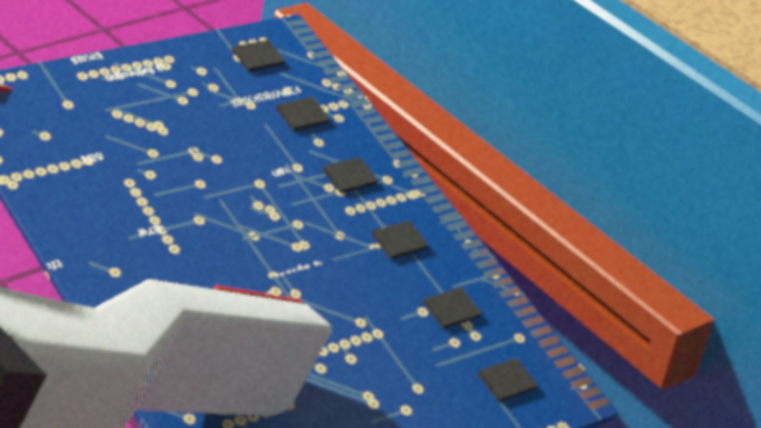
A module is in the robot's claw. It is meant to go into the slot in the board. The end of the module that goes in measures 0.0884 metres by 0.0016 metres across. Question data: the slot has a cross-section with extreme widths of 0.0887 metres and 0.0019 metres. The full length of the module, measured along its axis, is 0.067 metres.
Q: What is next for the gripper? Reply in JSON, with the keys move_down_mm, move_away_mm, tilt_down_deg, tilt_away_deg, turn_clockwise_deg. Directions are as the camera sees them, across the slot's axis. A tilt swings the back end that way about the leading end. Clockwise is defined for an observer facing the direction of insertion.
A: {"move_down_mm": -2.4, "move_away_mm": 2.8, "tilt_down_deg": 3, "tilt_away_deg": 0, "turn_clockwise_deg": -12}
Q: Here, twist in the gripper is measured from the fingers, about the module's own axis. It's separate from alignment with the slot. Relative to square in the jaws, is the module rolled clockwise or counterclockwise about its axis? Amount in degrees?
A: clockwise, 14 deg
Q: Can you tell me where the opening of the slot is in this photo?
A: (449, 182)
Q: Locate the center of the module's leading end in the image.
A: (445, 200)
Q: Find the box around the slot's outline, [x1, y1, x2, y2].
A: [290, 49, 641, 342]
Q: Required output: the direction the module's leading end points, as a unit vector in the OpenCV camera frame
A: [0.82, -0.19, 0.54]
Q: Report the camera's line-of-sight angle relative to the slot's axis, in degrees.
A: 52 deg
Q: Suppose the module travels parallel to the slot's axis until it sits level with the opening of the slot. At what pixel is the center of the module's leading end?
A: (464, 193)
